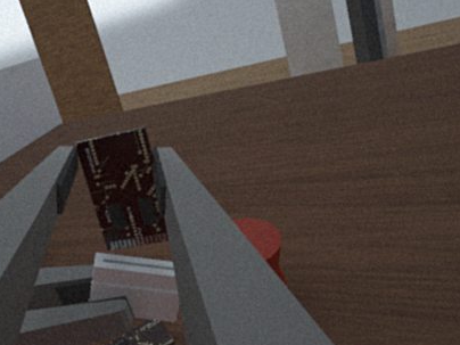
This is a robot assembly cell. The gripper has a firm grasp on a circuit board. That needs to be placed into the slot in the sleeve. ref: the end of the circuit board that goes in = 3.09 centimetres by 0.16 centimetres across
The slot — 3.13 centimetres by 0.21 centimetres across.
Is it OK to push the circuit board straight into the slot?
Not yet. Swing the circuit board's tail end 23 degrees to the right, pivoting on its tip. Roll it 7 degrees anticlockwise, as seen from its tail end. Move the circuit board 0.0006 m to the right and 0.0056 m toward the viewer. Then push it straight in.

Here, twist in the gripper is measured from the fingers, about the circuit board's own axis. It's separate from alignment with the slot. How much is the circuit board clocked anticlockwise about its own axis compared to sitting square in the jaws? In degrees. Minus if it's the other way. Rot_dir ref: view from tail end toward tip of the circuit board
-7
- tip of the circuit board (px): [140, 244]
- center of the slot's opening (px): [139, 264]
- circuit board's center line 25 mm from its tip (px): [126, 193]
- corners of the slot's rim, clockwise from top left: [103, 258], [174, 267], [175, 270], [103, 261]
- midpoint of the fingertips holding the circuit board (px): [115, 157]
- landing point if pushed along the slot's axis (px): [139, 256]
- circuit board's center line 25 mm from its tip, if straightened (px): [149, 193]
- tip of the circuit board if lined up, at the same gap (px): [141, 252]
